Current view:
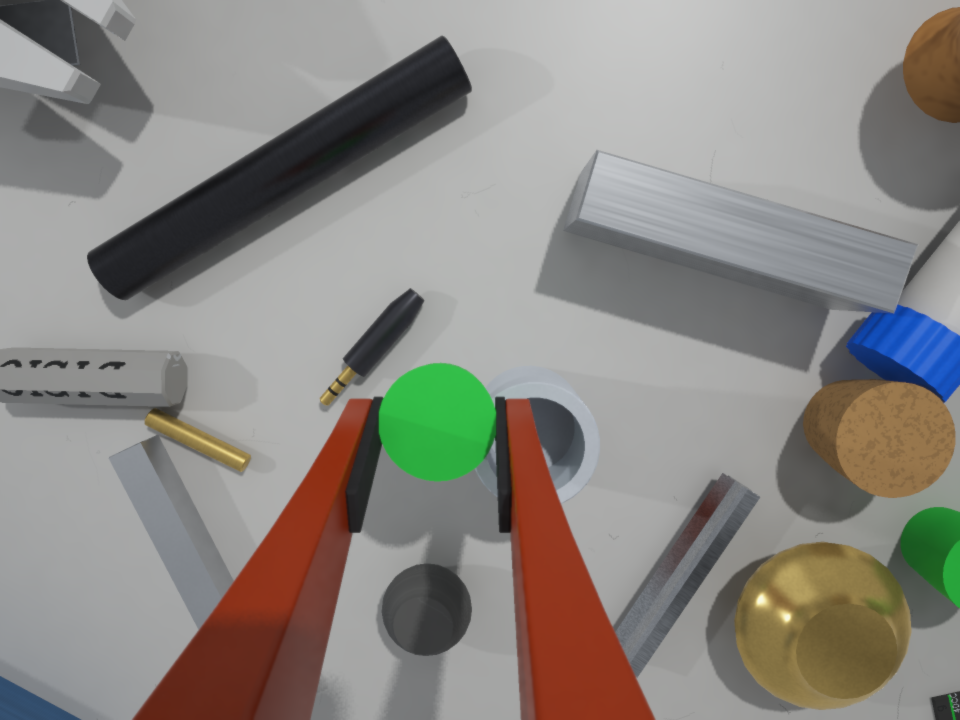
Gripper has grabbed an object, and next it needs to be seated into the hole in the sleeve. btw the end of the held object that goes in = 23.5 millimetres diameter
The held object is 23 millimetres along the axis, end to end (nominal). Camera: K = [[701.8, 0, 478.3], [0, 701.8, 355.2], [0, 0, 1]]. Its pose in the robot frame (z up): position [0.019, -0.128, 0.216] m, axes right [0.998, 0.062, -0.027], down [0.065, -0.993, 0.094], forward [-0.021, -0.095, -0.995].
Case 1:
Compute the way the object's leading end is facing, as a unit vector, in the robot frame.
[-0.03, -0.02, -1.00]

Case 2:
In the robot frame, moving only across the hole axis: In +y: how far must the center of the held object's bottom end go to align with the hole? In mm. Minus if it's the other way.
-8
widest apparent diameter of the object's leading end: 87 px
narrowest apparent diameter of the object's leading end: 86 px
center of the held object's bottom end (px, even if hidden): (442, 407)
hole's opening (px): (535, 446)
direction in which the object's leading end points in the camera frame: [-0.01, -0.07, 1.00]

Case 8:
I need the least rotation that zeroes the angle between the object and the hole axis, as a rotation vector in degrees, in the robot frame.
[1, -2, 0]

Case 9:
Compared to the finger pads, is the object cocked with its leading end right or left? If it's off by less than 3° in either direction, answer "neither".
neither

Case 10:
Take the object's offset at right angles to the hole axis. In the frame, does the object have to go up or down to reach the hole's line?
It has to go down in the frame.
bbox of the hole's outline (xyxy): [485, 397, 584, 494]
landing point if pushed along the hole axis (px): (443, 406)
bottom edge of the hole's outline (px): (534, 494)

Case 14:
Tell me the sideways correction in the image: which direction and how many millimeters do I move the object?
Right, 23 mm

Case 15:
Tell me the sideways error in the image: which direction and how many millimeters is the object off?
Left, 23 mm

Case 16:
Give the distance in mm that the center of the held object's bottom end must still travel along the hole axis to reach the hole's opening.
Can't tell exactly from nearly end-on: about 0 to 17 mm. A side view would settle it.

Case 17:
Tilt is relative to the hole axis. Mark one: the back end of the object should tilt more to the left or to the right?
left
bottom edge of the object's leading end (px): (442, 450)
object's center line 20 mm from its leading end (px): (438, 420)

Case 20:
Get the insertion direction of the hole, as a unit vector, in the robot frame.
[0.00, 0.00, -1.00]
